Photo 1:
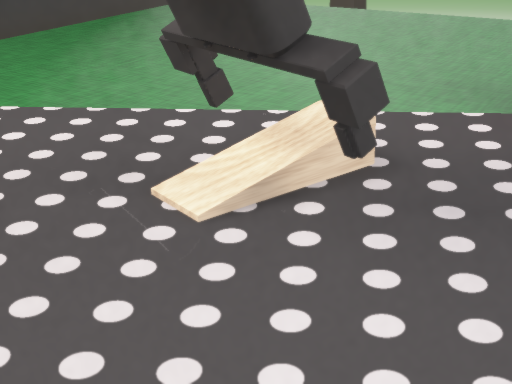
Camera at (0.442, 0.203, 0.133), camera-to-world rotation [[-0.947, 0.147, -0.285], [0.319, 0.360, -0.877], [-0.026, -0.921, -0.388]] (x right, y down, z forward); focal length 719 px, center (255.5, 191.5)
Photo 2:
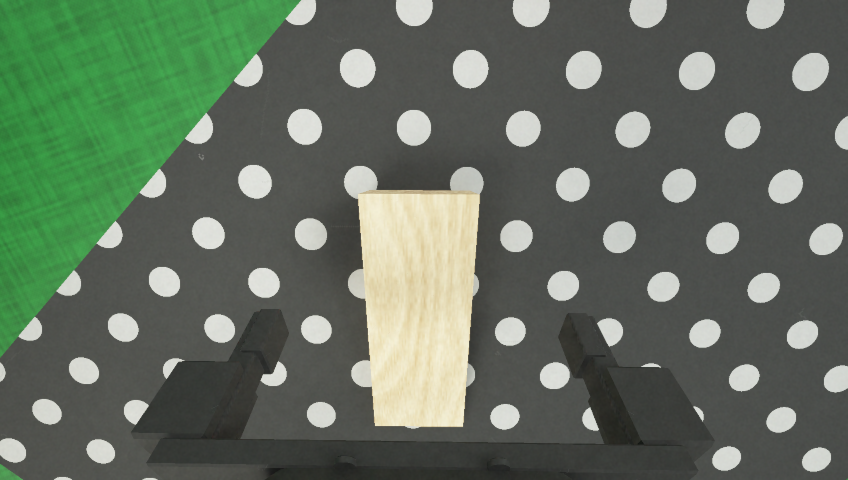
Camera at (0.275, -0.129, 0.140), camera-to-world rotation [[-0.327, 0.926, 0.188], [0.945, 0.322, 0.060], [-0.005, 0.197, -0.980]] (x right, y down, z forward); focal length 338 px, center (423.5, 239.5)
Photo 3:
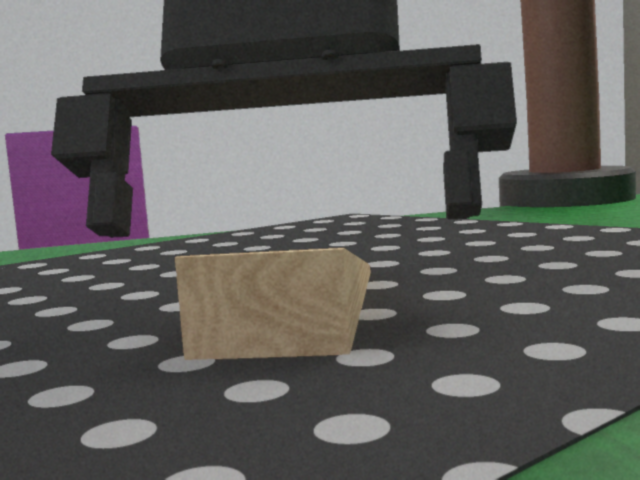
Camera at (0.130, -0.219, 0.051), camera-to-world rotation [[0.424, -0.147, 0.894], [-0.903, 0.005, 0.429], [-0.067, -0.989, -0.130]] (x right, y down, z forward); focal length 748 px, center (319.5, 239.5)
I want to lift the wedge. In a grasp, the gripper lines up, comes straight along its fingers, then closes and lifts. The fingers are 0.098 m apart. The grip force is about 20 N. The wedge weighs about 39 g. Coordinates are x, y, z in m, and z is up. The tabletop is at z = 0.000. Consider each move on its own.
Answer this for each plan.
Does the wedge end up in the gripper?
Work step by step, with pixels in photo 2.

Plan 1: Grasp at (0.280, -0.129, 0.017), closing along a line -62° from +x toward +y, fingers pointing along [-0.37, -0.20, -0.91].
Open fingertips: (287, 207) and (557, 163)
Their height above the table: 0.017 m
Way in: clear.
The fingers overlap it by 0.011 m from their tips.
Width at the pads: 0.041 m
Once gripped, the pads press on it about 5° from head-on.
Weight: about 39 g
Center of mass: (419, 290)
The pads can hold that.
Answer: Yes

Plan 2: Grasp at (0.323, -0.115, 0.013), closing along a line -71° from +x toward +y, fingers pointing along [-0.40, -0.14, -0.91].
Open fingertips: (295, 299) and (541, 300)
Their height above the table: 0.013 m
Way in: clear.
The fingers overlap it by 0.005 m from their tips.
Width at the pads: 0.040 m
Once gripped, the pads press on it head-on.
Weight: about 39 g
Center of mass: (419, 290)
The pads can hold that.
Answer: Yes

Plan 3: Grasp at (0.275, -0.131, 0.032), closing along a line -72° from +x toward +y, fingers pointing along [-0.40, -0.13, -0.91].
Open fingertips: (264, 167) and (578, 171)
Their height above the table: 0.032 m
Way in: clear.
Between the pads: nothing. They close 0.014 m to the side of it.
Answer: No

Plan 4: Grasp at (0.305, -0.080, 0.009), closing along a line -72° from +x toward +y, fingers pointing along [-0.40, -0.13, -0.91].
Open fingertips: (394, 282) and (635, 286)
Their height above the table: 0.009 m
Way in: a finger hits the wedge at (377, 313).
Answer: No

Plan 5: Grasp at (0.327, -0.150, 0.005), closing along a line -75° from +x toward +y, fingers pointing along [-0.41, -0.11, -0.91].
Open fingertips: (216, 269) and (452, 284)
Their height above the table: 0.005 m
Way in: a finger hits the wedge at (454, 320).
Answer: No
